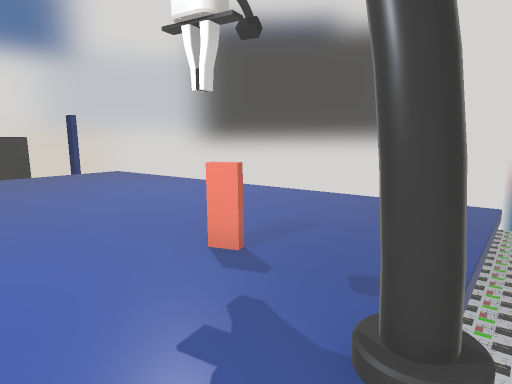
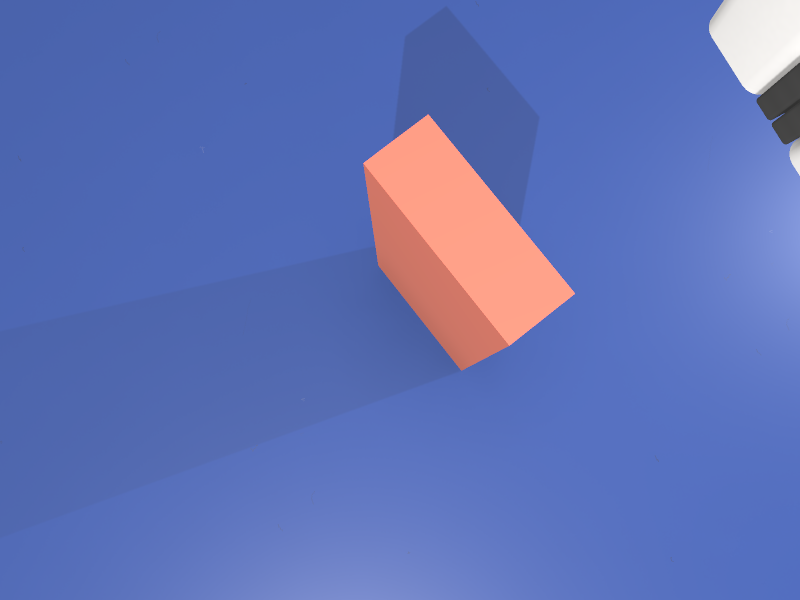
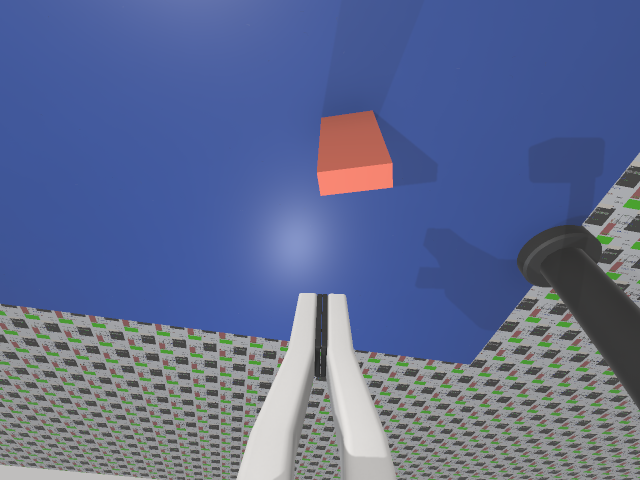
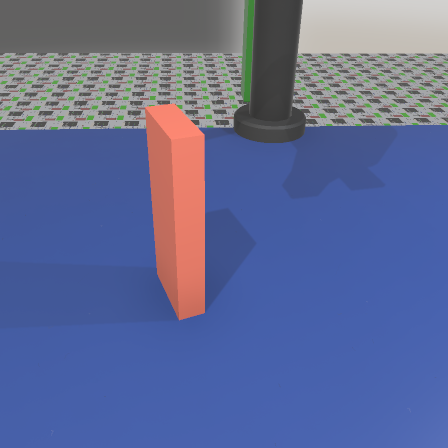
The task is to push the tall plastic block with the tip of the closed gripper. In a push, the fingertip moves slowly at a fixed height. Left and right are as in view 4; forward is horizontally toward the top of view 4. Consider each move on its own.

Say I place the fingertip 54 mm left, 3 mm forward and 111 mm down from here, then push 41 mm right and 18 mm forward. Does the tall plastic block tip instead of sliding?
Yes

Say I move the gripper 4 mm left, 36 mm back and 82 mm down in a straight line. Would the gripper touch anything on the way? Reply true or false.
false

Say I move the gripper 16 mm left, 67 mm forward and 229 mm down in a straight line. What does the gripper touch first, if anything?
The tall plastic block
